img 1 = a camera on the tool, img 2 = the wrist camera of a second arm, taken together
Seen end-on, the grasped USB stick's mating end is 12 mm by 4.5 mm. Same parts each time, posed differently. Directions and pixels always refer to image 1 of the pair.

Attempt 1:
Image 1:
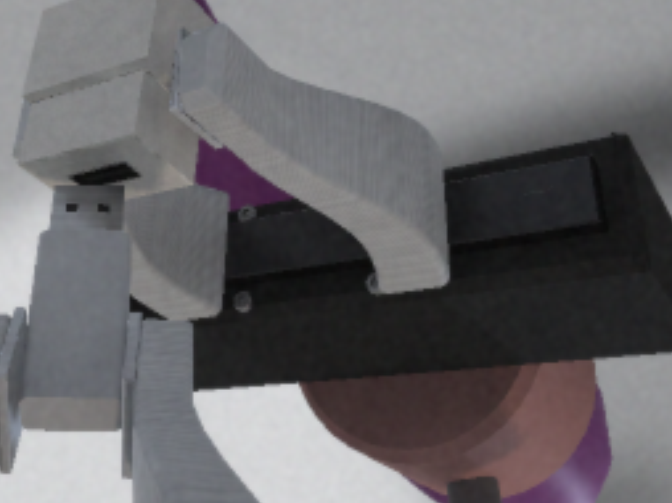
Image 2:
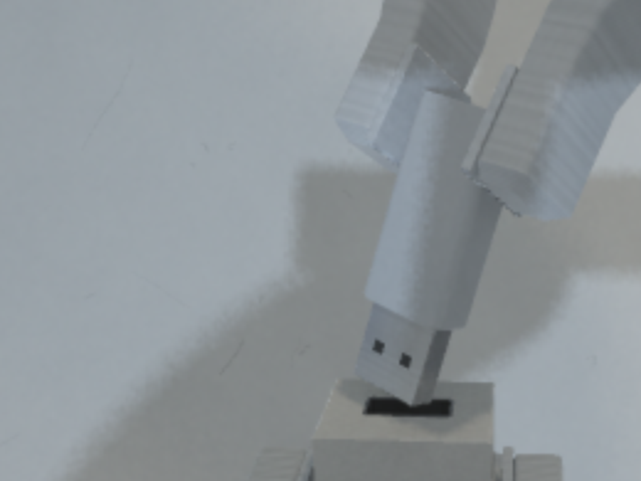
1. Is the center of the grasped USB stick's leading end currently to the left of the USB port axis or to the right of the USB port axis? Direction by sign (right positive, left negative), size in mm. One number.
-2.0
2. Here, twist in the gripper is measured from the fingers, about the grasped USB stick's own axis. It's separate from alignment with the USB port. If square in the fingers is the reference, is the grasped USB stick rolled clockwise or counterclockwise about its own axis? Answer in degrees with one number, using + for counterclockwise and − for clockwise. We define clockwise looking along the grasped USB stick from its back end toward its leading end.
-1
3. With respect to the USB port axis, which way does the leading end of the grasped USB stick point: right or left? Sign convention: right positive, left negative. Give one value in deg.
-4
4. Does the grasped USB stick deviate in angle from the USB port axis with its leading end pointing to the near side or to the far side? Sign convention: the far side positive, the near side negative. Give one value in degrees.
19
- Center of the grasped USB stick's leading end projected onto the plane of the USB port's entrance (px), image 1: (92, 178)

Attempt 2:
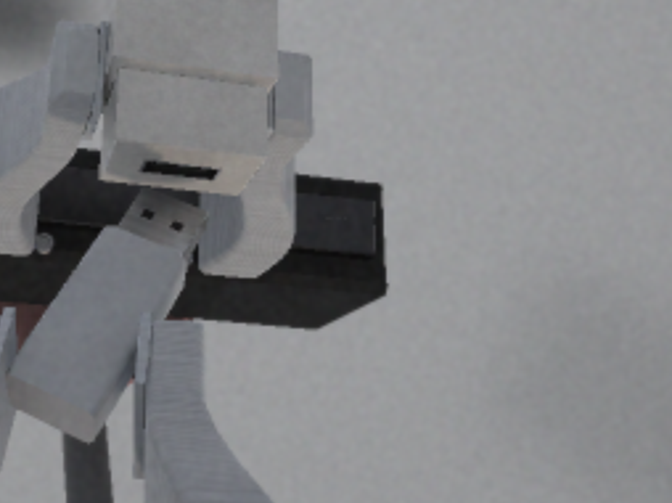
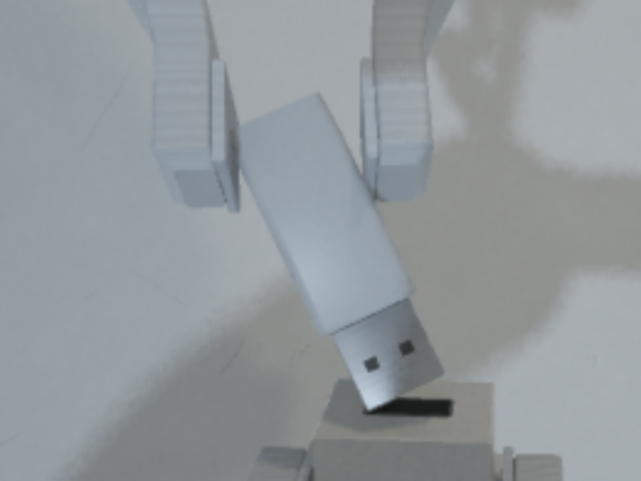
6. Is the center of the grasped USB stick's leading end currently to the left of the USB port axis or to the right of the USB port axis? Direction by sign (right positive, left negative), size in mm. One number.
-0.6
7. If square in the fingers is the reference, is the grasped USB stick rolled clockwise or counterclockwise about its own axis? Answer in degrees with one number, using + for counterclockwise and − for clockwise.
-5
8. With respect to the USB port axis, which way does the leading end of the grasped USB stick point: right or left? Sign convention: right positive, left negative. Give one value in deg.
22
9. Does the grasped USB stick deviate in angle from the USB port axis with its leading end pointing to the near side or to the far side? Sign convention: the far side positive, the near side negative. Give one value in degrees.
24
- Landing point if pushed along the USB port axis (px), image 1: (176, 179)

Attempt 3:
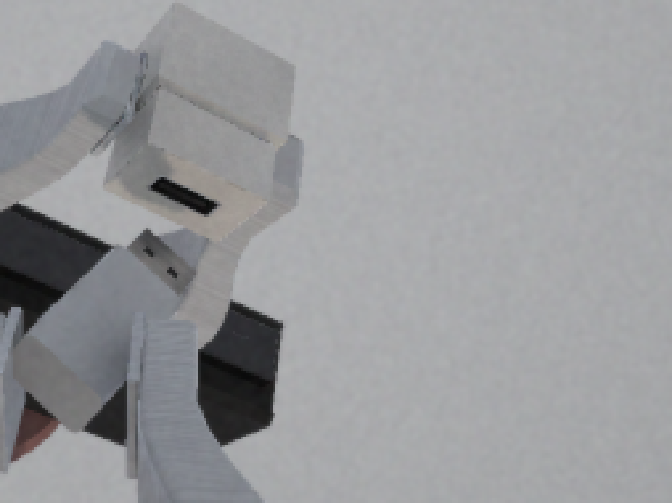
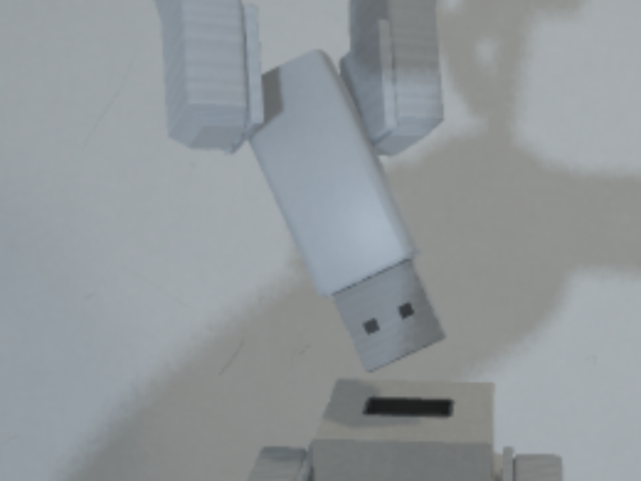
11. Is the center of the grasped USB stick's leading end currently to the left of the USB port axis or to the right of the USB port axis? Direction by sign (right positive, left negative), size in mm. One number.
-1.2
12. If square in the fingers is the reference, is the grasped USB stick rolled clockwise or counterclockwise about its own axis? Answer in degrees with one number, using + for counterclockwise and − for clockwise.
-35
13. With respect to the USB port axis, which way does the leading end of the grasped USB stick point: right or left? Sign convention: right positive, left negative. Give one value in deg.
16
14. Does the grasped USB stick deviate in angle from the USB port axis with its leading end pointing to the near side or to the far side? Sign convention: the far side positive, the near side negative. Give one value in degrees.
29
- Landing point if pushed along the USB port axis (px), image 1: (175, 208)

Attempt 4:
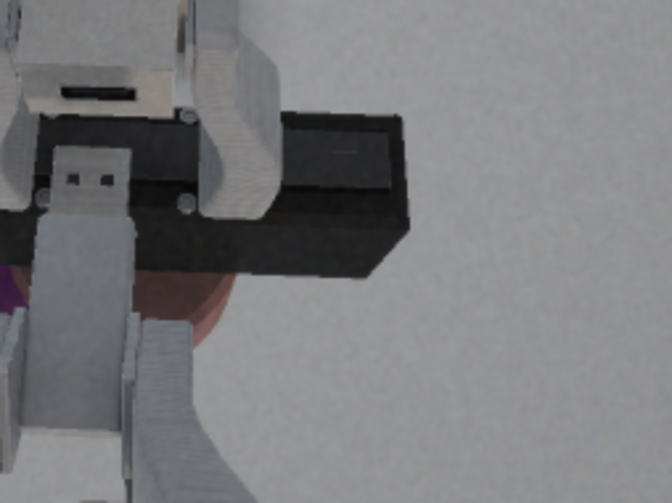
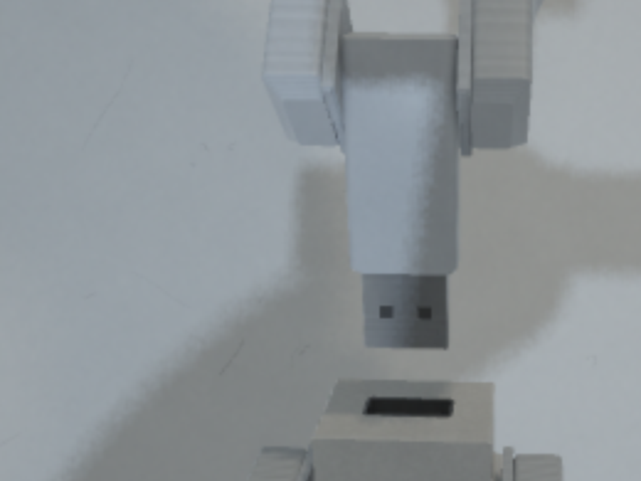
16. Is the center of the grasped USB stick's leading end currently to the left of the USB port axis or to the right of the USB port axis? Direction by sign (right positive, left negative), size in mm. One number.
0.0
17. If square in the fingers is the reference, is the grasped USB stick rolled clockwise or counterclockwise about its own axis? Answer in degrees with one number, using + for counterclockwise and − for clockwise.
-1
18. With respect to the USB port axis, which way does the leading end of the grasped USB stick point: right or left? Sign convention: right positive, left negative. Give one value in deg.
0
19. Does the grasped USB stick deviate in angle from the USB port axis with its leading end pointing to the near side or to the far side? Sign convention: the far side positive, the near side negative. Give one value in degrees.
0
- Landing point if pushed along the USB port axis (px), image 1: (98, 93)

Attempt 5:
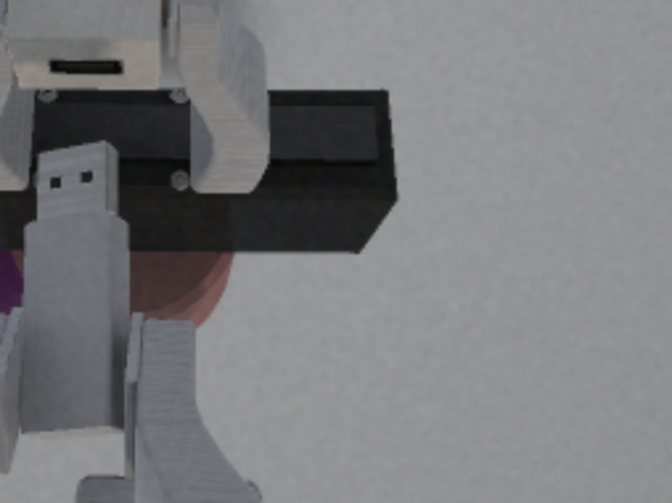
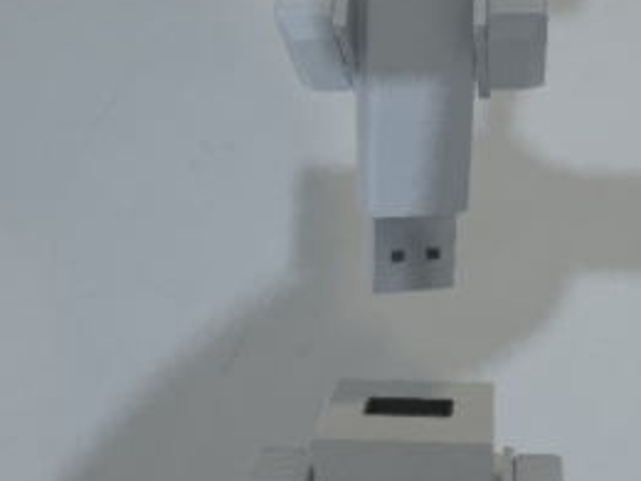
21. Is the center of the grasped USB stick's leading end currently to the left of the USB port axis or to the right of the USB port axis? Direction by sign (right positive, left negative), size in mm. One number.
-0.5
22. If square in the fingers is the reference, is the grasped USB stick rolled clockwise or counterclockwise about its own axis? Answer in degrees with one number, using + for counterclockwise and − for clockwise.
22
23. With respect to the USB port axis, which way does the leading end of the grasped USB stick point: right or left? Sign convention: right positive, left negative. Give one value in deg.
-2
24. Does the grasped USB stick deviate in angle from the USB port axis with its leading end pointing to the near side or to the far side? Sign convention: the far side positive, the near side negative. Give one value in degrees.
0
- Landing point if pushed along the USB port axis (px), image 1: (83, 54)

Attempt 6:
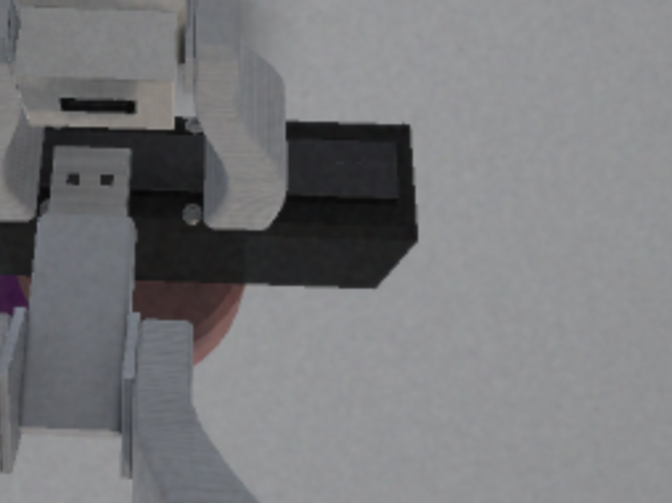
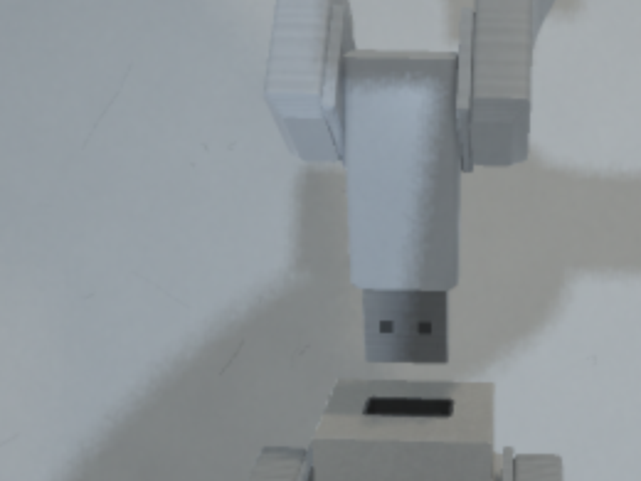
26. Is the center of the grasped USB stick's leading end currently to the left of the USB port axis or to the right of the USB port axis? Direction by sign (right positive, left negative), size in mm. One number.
0.0
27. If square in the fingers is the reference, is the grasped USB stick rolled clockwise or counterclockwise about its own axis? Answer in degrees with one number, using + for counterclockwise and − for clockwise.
0
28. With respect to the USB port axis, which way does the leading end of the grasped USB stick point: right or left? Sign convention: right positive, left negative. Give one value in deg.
0
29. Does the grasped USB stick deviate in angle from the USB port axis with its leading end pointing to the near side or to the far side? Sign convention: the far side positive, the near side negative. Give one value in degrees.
0
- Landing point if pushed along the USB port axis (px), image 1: (97, 105)
